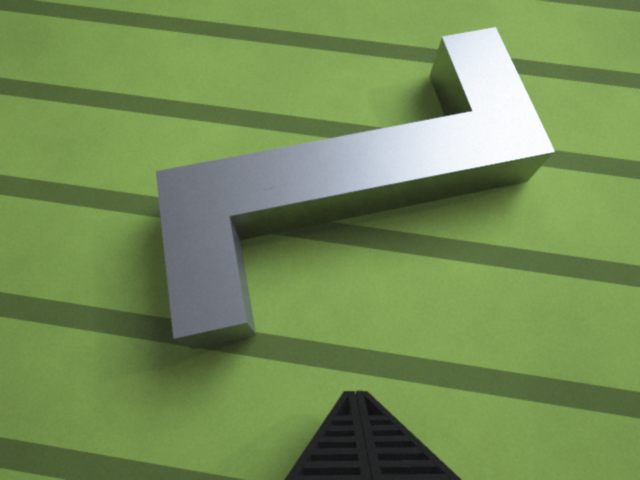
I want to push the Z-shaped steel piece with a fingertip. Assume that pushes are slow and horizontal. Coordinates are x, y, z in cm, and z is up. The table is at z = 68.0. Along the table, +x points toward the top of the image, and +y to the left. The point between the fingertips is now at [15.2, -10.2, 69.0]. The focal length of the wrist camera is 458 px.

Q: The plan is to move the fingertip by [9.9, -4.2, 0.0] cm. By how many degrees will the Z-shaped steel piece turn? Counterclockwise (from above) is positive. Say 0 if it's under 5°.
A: 22

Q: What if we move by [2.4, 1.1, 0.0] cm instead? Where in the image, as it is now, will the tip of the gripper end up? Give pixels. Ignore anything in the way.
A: [315, 311]
